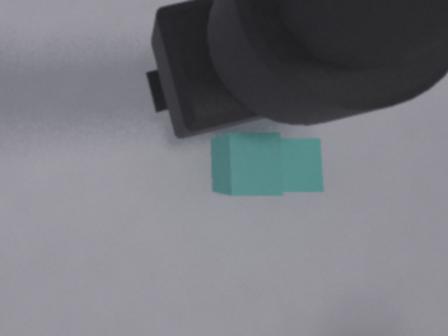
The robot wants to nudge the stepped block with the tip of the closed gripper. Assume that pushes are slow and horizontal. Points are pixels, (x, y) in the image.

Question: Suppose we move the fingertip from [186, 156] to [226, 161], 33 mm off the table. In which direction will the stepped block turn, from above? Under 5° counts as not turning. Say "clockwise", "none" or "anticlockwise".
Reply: none
